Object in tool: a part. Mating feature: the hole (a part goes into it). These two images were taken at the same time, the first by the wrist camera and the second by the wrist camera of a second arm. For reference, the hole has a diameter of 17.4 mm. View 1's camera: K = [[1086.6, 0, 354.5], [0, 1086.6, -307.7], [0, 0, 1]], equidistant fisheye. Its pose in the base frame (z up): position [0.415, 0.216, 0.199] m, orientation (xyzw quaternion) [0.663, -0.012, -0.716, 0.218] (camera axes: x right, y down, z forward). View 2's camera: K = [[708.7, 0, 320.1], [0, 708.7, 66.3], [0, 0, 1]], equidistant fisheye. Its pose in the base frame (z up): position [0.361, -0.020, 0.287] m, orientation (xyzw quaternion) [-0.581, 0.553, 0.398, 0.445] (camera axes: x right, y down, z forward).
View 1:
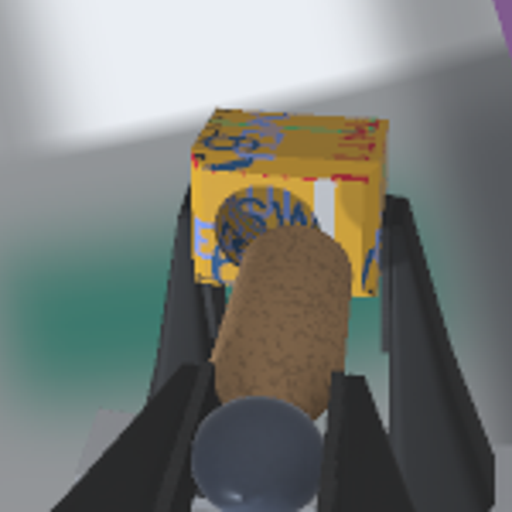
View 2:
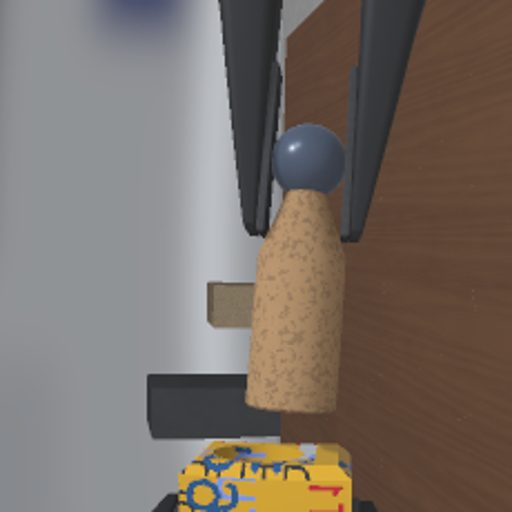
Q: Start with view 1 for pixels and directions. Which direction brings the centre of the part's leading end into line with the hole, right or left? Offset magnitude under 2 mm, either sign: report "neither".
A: Left
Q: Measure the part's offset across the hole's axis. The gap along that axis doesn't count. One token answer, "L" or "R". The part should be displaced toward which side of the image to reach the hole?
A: L
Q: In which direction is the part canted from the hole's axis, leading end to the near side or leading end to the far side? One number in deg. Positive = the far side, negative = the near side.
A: 3
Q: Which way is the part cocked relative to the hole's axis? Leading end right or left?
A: Left
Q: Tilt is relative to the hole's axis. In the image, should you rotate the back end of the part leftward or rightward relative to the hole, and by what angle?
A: Leftward, 3°
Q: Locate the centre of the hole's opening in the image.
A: (267, 233)
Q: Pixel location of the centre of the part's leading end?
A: (296, 272)
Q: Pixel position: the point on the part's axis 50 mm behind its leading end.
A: (257, 465)
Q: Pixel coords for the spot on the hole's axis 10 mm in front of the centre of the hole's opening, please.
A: (255, 262)
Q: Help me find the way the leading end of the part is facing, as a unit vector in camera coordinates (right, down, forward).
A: [0.04, 0.05, 1.00]
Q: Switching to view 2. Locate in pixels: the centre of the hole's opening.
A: (258, 453)
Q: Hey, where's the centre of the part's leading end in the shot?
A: (290, 408)
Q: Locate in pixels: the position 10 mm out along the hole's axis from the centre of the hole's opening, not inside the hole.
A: (258, 403)
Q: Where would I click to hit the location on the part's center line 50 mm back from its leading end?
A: (309, 155)
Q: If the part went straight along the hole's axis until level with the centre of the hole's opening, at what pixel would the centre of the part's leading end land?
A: (290, 455)
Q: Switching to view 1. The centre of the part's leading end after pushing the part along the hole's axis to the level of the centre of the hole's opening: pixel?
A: (305, 244)
